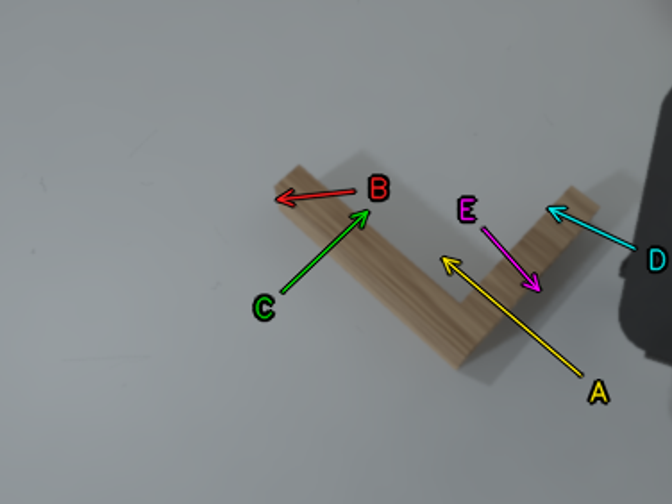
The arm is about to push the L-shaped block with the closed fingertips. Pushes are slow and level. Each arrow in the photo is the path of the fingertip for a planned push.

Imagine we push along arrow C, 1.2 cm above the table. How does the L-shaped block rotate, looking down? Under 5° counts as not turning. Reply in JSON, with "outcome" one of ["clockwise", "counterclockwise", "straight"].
{"outcome": "clockwise"}
